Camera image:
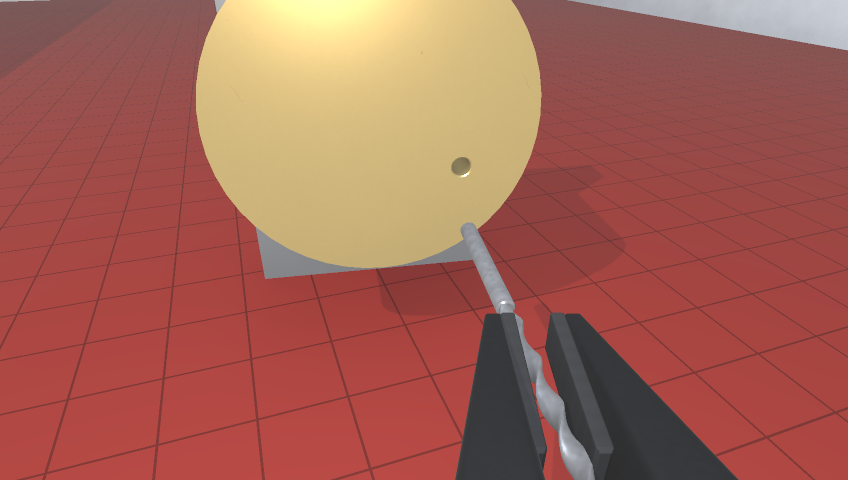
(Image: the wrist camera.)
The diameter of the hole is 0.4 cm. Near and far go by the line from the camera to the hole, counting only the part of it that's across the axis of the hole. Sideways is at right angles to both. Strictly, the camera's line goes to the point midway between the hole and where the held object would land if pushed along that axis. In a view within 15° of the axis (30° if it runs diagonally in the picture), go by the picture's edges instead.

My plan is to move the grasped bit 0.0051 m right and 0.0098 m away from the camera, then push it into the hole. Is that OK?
No. That move goes the wrong way. Tilt the grasped bit's tail end 2 degrees toward the camera, pivoting on its leading end. Move the grasped bit 0.0051 m right and 0.0098 m toward the camera. Then push it straight in.
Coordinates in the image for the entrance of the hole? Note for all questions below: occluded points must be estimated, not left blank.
(461, 167)
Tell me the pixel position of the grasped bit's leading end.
(467, 228)
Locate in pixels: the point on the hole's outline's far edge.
(465, 174)
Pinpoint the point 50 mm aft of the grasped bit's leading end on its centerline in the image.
(560, 423)
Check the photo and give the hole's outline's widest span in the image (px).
19 px
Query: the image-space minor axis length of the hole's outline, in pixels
17 px
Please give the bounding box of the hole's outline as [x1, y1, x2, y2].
[452, 158, 470, 176]
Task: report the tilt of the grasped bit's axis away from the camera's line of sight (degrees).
34 degrees
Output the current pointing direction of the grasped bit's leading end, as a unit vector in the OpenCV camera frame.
[-0.17, -0.53, 0.83]
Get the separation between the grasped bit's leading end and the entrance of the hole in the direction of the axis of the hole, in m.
0.0066 m
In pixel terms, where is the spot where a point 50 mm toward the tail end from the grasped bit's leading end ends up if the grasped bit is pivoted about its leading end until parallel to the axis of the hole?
(562, 412)
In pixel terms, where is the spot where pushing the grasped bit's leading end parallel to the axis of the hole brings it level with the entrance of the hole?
(460, 214)
